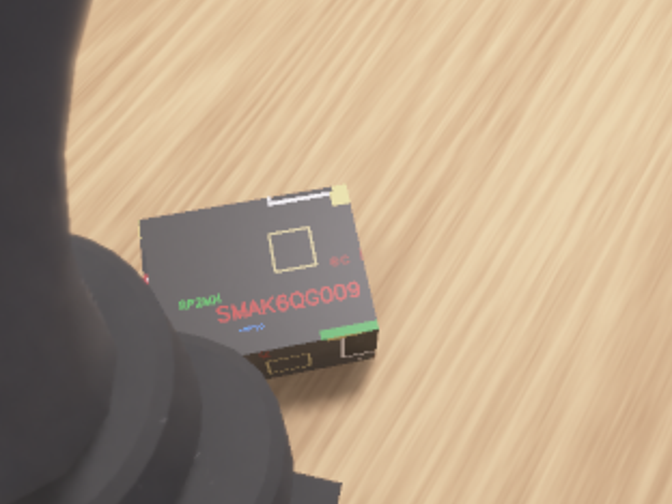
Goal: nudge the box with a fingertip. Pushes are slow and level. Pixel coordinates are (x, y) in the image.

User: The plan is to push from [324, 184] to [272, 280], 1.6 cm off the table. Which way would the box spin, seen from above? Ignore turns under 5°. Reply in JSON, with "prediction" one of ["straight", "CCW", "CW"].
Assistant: {"prediction": "CW"}
